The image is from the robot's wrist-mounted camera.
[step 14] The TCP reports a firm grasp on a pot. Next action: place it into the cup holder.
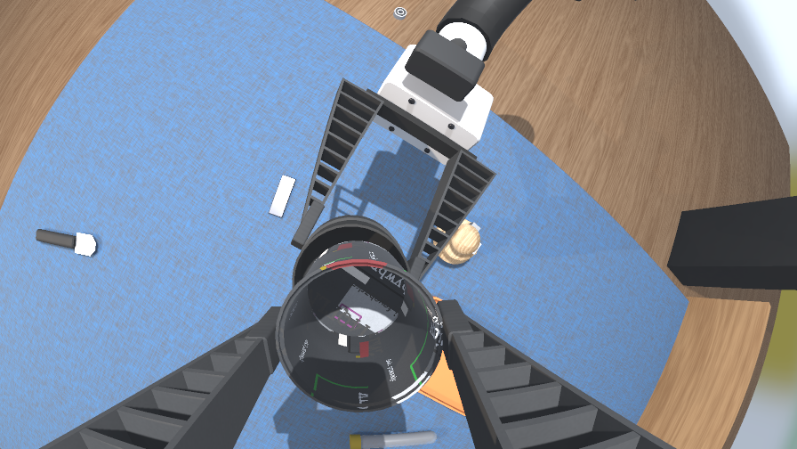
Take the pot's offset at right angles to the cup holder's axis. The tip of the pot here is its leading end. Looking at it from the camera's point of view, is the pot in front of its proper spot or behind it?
behind

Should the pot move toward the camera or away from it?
toward

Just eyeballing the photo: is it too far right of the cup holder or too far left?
It's too far right.
